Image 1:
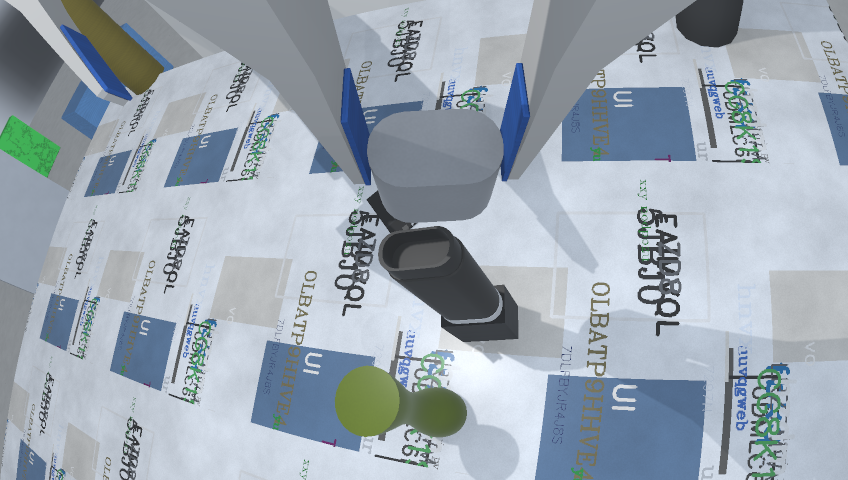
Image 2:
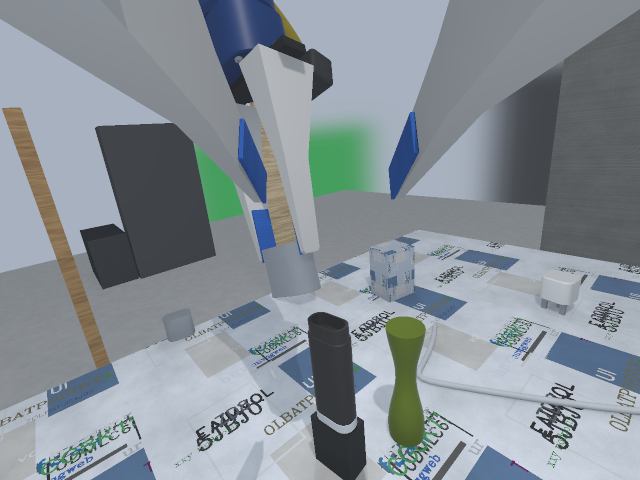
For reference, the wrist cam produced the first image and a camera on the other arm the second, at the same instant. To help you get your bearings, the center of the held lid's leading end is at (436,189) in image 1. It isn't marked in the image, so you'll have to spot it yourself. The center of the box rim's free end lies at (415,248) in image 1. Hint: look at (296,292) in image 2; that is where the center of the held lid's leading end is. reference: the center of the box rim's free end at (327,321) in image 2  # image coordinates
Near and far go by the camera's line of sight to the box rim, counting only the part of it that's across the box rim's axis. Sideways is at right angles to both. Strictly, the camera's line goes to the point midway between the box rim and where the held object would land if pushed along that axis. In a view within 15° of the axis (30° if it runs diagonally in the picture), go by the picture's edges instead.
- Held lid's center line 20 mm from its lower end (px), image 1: (435,165)
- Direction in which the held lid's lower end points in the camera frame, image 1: [0.03, 0.25, 0.97]
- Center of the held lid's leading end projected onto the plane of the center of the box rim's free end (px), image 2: (300,321)
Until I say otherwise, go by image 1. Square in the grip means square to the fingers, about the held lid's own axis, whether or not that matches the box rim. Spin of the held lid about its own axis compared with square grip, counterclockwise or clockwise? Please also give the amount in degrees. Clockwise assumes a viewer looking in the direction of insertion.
1° counterclockwise
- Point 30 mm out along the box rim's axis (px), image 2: (323,281)
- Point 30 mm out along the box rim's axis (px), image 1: (381,215)
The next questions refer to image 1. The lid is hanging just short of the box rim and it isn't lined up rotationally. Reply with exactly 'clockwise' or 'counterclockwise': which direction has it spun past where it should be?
counterclockwise
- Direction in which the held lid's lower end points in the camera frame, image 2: [0.22, 0.97, -0.03]
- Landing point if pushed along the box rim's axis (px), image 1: (455,217)
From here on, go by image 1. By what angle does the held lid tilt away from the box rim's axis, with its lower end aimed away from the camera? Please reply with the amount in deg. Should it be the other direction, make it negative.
18
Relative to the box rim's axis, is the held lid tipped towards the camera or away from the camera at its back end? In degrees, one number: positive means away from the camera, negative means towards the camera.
-18
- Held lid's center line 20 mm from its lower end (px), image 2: (289,263)
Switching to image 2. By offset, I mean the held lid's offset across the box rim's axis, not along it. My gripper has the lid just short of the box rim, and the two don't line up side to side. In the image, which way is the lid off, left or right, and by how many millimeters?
Left, 18.9 mm
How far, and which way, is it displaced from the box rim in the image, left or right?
18.9 mm left
